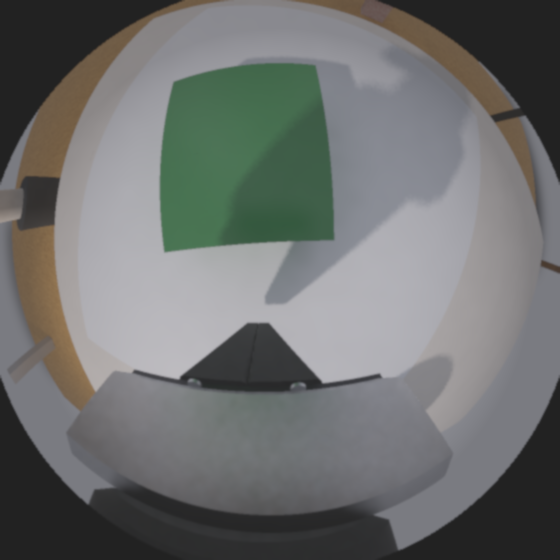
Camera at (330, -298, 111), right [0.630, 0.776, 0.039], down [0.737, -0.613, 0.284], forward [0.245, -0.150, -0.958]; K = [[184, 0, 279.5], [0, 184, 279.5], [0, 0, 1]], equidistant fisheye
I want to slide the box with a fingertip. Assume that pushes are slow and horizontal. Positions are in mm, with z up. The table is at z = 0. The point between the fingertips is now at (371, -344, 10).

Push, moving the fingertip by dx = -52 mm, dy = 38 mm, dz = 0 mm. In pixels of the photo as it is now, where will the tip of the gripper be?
(248, 219)

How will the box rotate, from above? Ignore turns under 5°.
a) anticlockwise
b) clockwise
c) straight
c

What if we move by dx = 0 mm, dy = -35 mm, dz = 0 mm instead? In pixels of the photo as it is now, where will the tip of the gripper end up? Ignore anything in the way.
(222, 351)

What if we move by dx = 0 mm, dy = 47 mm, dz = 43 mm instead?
(345, 312)
